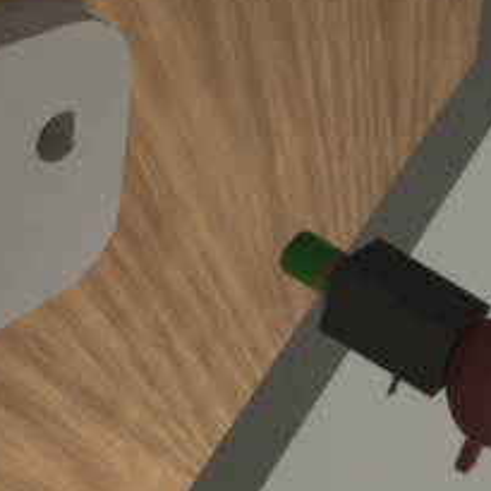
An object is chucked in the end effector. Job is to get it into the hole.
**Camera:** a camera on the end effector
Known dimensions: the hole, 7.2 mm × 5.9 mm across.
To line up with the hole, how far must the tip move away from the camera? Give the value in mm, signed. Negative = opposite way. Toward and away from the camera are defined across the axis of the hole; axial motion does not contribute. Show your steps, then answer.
Tip at (295, 250), hole at (59, 136)
Gap along the axis ≈ 30.1 mm
Pushed straight in, it lands at (85, 124)
Its miss has a component of 14.5 px farther from the camera
Scale that way ≈ 4.96 px/mm
Offset = 14.5 / 4.96 = 2.9 mm
Final answer: -2.9

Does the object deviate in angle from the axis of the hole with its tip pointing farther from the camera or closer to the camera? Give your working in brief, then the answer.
If it were straight, the object would be seen about 70° from end-on
It's seen about 67° from end-on
Its back end leans 70 - 67 = 3° closer to the camera, so its tip points farther from the camera
Final answer: Farther

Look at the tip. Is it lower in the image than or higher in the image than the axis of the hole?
Higher

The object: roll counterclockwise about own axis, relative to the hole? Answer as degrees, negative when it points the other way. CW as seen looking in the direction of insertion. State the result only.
-5
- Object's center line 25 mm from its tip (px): (461, 351)
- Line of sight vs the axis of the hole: 59°
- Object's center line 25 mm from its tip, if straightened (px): (463, 351)
